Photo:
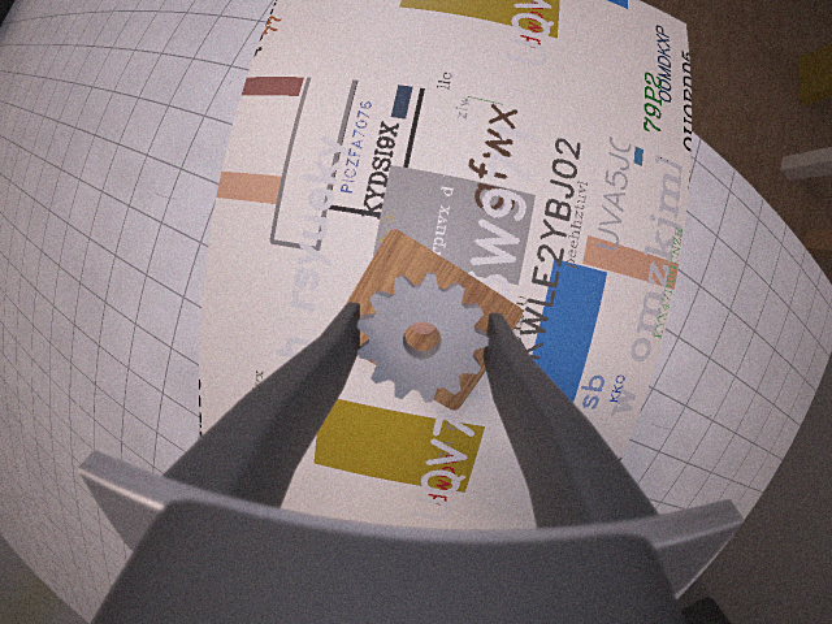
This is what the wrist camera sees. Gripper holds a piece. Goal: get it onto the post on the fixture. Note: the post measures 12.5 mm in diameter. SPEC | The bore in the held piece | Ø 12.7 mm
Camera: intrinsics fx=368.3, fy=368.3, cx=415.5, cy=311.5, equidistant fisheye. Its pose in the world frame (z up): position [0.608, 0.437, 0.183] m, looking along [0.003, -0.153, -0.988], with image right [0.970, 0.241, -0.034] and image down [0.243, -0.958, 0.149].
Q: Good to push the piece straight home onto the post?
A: Yes. It's lined up and straight, so push it straight on.

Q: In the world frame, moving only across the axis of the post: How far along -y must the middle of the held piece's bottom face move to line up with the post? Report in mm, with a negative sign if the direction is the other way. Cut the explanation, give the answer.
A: 0

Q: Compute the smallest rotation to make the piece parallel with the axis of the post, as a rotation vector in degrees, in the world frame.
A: [0, 0, 0]

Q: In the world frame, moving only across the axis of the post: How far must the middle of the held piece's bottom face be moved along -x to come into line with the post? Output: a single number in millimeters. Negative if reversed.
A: 0
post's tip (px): (423, 320)
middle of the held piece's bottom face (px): (422, 333)
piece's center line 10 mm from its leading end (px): (422, 340)
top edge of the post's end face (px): (423, 306)
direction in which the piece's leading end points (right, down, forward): [0.04, -0.15, 0.99]

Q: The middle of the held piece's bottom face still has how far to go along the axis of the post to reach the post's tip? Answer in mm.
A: Can't tell exactly when looking along the axis: roughly 19 to 36 mm. A side view would settle it.
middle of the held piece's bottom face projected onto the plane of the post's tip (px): (423, 320)
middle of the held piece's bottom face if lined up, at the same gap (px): (422, 333)
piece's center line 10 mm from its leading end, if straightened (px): (422, 340)
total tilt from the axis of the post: 0°
